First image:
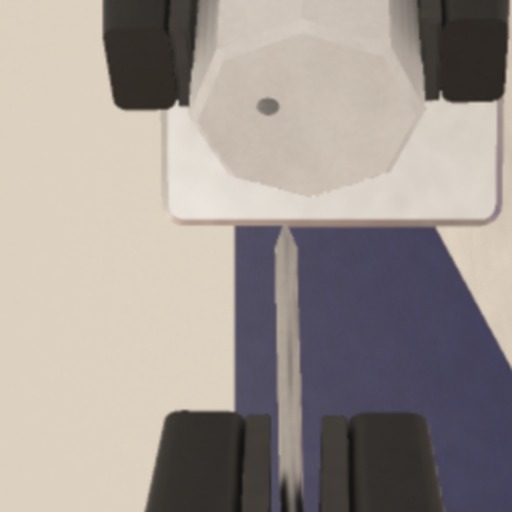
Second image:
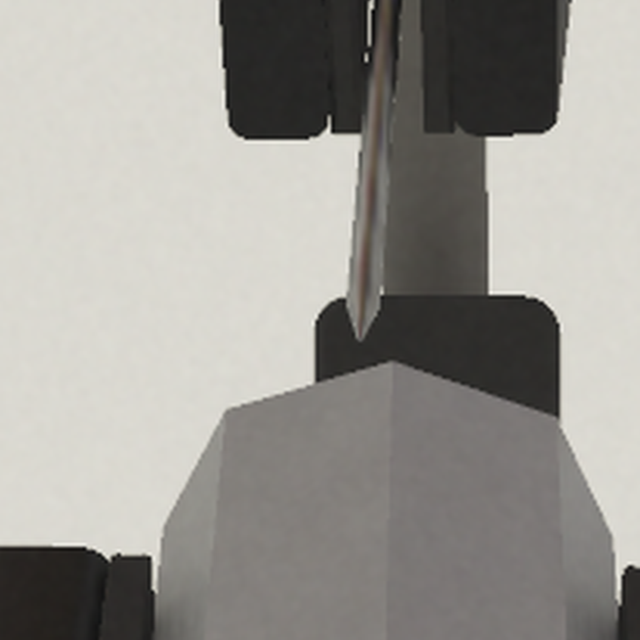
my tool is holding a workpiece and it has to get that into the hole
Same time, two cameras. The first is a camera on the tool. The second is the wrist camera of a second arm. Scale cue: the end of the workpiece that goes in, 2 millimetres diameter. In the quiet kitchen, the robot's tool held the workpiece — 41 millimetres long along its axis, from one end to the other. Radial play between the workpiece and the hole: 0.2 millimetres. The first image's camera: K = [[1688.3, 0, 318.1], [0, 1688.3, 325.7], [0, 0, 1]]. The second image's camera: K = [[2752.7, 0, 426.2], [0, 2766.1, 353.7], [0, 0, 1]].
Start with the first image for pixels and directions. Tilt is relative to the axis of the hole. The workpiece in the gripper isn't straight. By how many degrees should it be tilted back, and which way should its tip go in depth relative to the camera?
3°, tip away from the camera

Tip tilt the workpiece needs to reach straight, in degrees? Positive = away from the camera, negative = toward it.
+3°

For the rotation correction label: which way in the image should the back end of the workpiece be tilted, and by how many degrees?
Left, 2°

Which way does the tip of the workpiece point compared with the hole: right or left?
Left

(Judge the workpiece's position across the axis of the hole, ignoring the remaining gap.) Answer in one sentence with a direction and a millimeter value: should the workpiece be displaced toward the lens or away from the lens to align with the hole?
It should be displaced 1.4 mm toward the lens.

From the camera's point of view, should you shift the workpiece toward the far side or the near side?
The near side

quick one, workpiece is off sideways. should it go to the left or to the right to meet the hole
to the left
